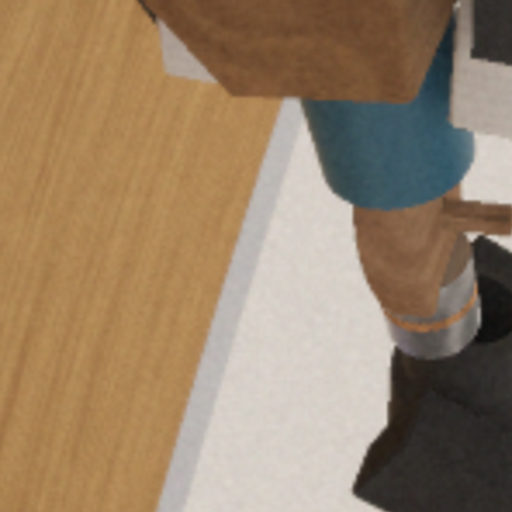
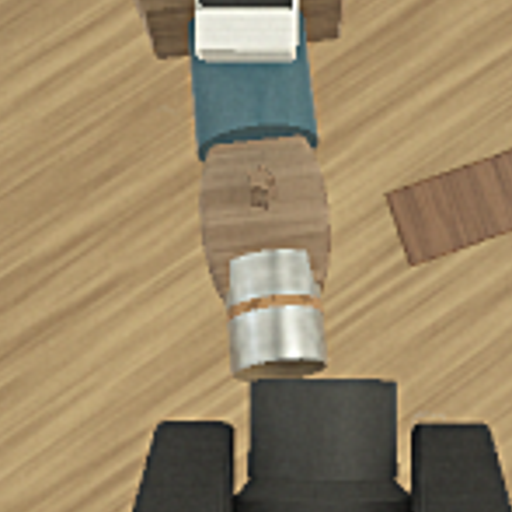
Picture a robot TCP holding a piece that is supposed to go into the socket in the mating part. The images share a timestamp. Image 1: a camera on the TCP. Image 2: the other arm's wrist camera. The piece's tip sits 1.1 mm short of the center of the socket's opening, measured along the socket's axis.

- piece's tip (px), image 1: x=434, y=322
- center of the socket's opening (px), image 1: x=472, y=308
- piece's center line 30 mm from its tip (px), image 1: x=386, y=101
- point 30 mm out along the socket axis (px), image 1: x=503, y=76
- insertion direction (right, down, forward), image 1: [0.00, 0.68, 0.73]
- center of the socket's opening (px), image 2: x=323, y=381
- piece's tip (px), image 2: x=280, y=371
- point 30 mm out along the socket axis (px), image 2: x=324, y=85
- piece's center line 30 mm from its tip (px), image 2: x=253, y=97
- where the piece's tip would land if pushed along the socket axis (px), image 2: x=279, y=382
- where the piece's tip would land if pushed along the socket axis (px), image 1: x=433, y=329

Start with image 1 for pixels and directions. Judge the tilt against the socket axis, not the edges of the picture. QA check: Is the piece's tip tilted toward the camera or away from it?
The tip is tilted 5° away from the camera.

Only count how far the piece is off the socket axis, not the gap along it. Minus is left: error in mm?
-4.0 mm

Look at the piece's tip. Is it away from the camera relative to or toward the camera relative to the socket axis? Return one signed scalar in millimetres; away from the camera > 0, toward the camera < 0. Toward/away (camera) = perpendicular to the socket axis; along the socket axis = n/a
-3.9

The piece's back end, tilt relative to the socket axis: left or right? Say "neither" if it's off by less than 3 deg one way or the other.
left

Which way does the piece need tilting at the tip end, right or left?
Left
